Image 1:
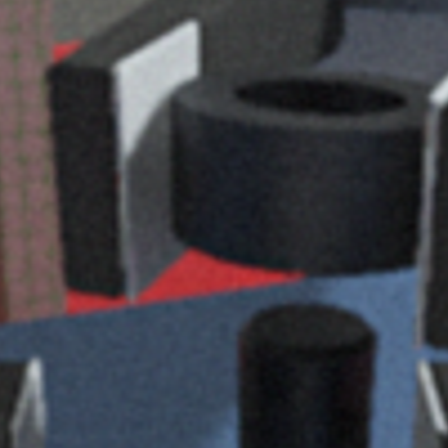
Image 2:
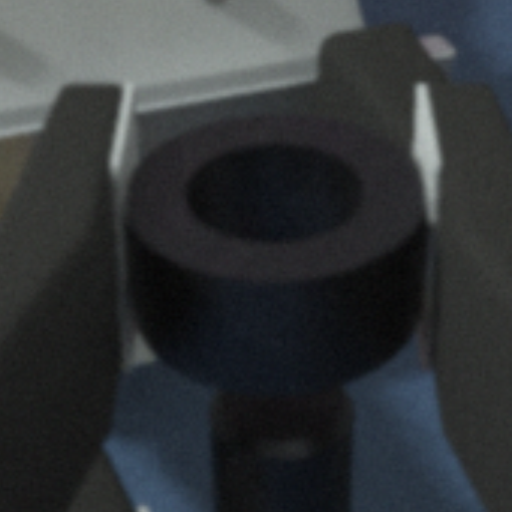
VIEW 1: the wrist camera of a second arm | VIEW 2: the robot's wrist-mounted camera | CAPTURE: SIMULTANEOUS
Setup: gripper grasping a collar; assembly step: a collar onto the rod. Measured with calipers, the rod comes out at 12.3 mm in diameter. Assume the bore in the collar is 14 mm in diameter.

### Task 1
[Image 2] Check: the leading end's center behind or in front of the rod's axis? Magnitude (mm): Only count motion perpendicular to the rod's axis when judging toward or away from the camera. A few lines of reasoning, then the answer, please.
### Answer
Image 2: leading end at [277, 304], rod at [282, 401]
Image 1: leading end at [310, 232], rod at [308, 323]
Let g be the gap along the axis, d the offset away from image 2's camera, and s the offset to the right in image 2
s ≈ -0.4 mm
In image 2 it looks 7.9 mm out along the axis: 0.78 g + 0.63 d = 7.9
In image 1 it looks 7.5 mm out along the axis: 0.93 g - 0.35 d + 0.11 s = 7.5
Solving: g = 8.8 mm, d = 1.7 mm
=> behind, 1.7 mm

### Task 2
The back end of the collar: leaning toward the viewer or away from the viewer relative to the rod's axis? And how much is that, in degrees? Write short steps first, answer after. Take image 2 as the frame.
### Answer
Leading end at [277, 304]
10 mm back along its center line: [275, 202]
If it were straight, that would be at [277, 200]
The difference has a component of 2.1 px toward the viewer
At about 6.81 px/mm, that's 2.1 / 6.81 = 0.3 mm
Its back end leans asin(0.3 / 10) = 2° that way, so its leading end points away from the viewer
=> toward, 2°
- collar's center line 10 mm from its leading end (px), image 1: [318, 110]
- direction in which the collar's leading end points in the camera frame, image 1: [-0.04, 0.88, 0.46]
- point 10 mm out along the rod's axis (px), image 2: [282, 304]
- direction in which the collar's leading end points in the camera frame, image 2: [0.02, 0.82, 0.58]
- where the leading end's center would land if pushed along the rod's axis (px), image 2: [277, 388]
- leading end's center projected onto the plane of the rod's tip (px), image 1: [306, 331]
